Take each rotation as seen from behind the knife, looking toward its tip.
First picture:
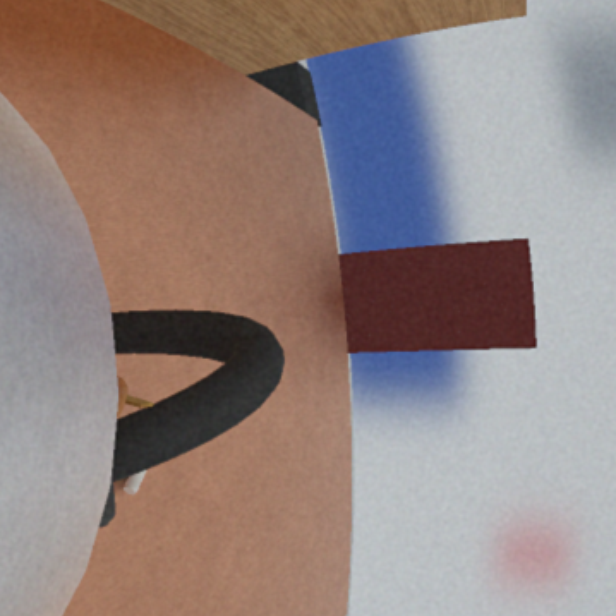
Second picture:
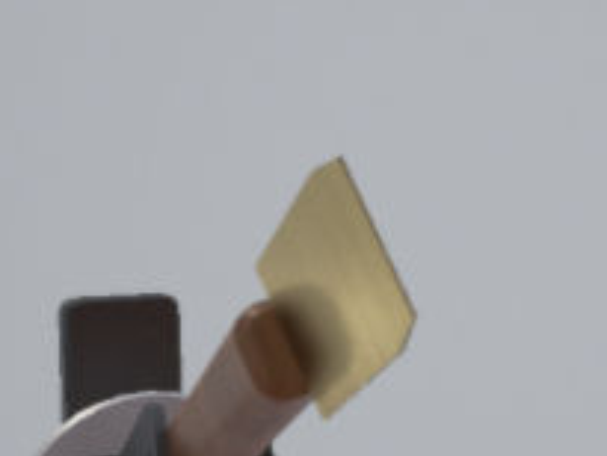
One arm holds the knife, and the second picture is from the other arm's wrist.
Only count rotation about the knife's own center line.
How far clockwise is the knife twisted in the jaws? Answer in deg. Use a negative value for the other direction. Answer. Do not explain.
17

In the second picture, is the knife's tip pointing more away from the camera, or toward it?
Toward
